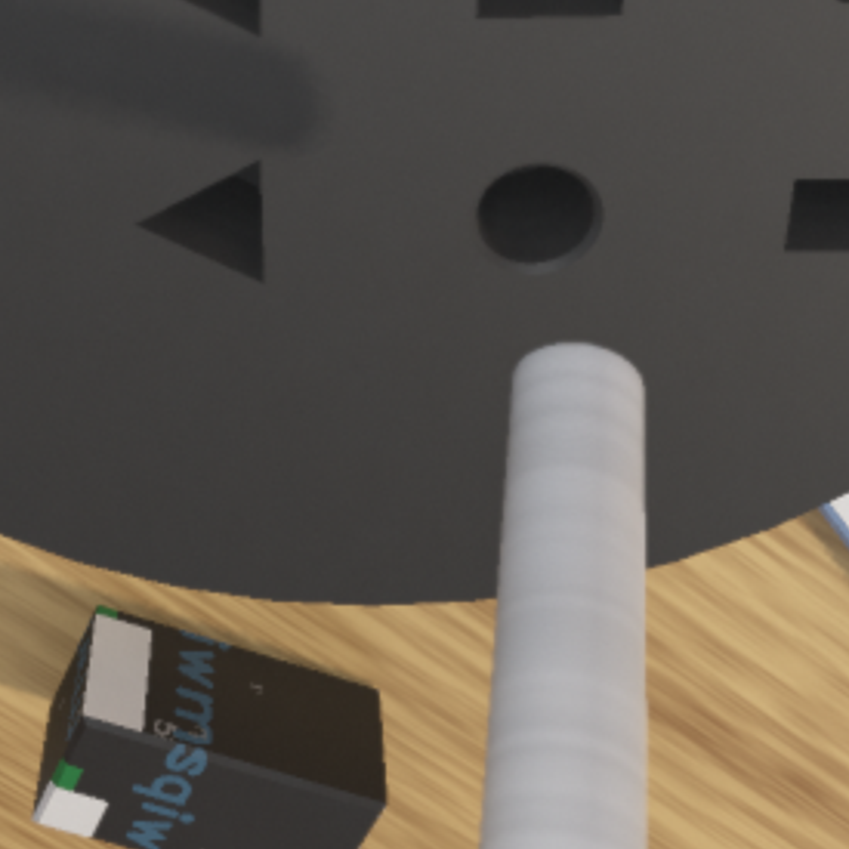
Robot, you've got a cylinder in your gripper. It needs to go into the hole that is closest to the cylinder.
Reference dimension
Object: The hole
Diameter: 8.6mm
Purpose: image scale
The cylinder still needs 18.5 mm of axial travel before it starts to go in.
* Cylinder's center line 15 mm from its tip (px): [570, 587]
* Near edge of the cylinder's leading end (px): [566, 343]
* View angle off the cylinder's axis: 50.3°
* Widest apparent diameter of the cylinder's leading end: 108 px
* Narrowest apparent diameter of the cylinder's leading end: 68 px
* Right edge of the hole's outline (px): [594, 205]
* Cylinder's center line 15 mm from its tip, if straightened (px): [624, 552]
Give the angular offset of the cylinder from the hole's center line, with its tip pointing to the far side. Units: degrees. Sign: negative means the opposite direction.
-9.4
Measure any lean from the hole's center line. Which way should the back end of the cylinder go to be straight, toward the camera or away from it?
Toward the camera, by 9.4°.
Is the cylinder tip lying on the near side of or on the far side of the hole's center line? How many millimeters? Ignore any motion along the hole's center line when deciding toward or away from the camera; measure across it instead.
0.1 mm to the near side
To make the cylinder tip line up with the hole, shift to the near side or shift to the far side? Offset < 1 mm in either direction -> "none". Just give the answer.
none
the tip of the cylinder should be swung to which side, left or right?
left
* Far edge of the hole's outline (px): [548, 266]
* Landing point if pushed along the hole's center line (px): [534, 218]
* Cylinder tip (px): [577, 377]
